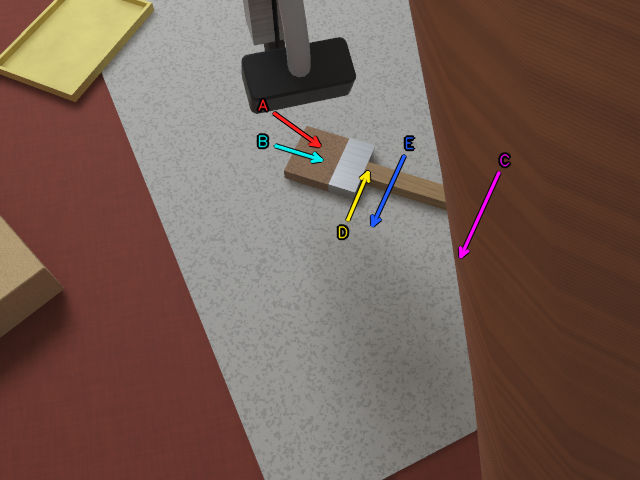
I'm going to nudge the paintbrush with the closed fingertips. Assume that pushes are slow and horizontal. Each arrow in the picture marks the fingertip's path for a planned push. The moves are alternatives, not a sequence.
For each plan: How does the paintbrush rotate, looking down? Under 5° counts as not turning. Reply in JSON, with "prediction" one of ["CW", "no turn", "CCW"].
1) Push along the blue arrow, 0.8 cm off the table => {"prediction": "CW"}
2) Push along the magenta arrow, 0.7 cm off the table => {"prediction": "CW"}
